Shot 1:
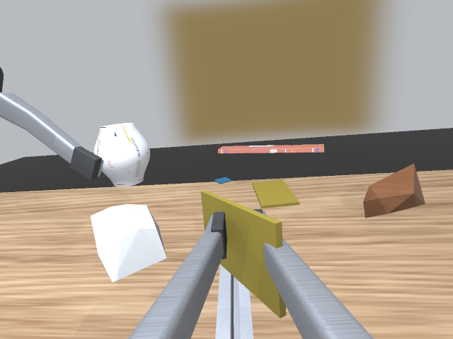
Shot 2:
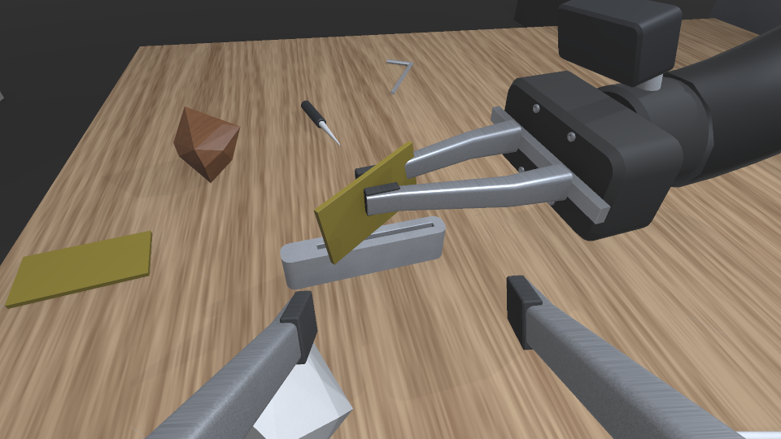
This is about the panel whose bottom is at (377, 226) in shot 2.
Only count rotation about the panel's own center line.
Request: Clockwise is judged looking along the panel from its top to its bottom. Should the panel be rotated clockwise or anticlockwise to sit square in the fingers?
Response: clockwise
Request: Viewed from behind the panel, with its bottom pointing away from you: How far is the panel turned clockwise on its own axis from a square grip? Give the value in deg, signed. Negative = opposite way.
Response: -30.1
